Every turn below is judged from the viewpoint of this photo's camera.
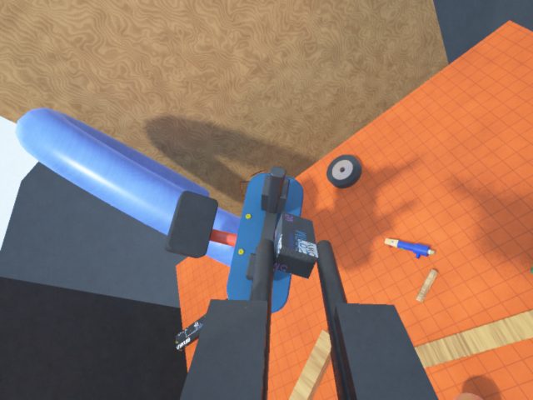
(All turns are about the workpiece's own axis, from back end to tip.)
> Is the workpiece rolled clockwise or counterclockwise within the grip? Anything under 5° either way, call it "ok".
clockwise
